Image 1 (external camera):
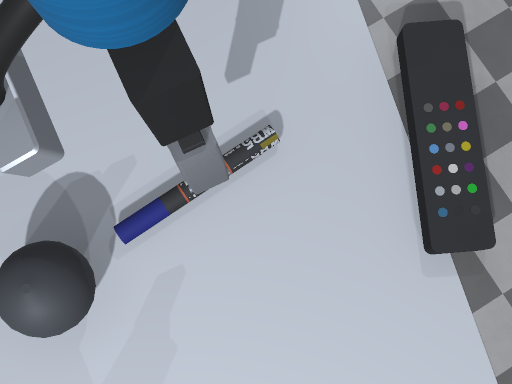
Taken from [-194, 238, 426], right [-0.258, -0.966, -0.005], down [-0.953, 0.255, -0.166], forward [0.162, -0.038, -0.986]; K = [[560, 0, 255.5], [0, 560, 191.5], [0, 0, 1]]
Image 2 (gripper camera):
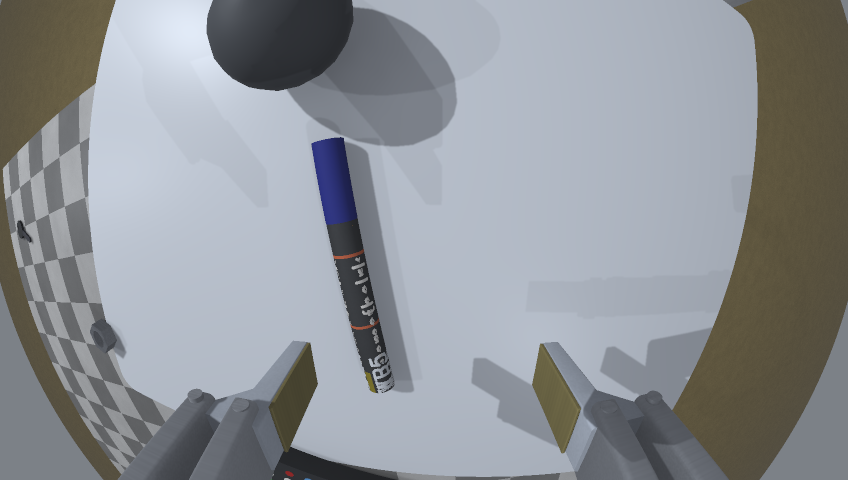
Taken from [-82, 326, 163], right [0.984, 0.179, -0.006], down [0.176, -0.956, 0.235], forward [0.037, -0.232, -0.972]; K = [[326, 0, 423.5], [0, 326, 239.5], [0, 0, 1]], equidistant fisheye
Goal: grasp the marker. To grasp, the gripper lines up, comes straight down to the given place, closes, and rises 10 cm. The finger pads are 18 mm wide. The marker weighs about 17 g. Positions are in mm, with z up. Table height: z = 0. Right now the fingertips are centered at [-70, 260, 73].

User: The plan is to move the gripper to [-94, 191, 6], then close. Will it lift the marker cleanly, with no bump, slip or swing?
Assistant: Yes

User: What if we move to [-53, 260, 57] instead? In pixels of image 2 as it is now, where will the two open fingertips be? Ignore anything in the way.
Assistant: [368, 349] and [561, 344]

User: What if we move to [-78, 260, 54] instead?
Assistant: [308, 332] and [501, 335]

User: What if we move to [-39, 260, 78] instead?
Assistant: [400, 390] and [611, 375]
